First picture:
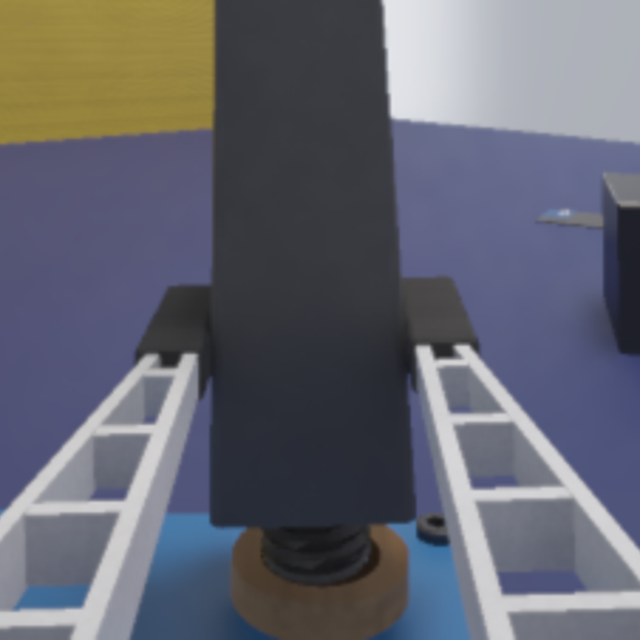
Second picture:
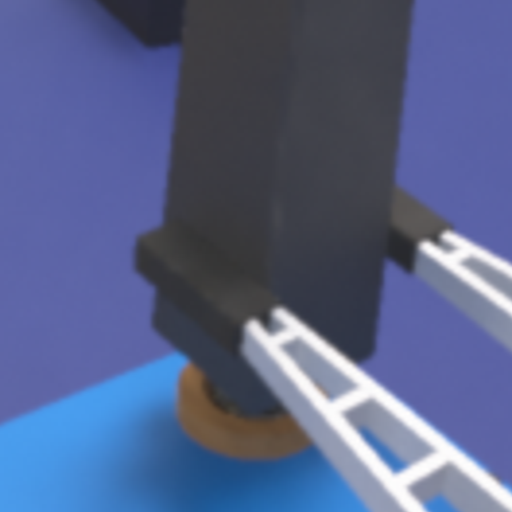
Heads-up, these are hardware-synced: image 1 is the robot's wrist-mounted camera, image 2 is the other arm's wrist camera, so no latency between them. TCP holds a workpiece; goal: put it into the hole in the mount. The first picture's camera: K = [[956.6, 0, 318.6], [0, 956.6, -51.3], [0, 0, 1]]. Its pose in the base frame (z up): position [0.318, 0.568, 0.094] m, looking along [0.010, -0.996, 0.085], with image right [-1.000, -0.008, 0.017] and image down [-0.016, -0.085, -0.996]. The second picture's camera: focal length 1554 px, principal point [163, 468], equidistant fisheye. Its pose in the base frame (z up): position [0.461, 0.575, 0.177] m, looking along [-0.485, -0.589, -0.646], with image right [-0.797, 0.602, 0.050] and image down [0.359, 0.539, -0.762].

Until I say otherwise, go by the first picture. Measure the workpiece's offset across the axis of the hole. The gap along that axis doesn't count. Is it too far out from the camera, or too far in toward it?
Too far in toward the camera, 1.6 mm.

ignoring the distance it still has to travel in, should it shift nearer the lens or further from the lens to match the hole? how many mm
further from the lens, 1.6 mm

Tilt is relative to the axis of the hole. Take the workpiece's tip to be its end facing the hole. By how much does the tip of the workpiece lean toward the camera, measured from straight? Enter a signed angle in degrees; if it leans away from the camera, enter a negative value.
-3.2°

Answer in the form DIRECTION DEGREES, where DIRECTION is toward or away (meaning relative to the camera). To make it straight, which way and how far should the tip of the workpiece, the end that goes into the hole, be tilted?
toward 3.2

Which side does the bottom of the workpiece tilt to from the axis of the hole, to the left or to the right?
right

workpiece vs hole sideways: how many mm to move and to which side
0.6 mm, right

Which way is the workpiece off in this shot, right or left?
It's off to the left.
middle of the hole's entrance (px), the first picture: [320, 552]
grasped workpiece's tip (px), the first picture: [316, 553]
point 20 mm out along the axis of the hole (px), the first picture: [322, 408]
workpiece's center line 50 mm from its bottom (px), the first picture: [306, 201]
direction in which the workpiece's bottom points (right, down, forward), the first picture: [0.03, 1.00, -0.03]
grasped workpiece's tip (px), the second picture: [256, 391]
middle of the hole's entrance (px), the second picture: [253, 388]
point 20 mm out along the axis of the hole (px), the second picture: [263, 288]
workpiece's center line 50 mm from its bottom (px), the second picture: [285, 136]
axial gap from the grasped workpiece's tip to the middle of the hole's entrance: 0.6 mm
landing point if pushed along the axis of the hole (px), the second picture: [256, 394]
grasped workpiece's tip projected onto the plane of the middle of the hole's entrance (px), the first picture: [316, 558]

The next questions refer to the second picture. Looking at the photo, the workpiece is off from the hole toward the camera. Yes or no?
Yes

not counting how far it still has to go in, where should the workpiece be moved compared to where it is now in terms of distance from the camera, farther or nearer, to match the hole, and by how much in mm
farther, 1.6 mm
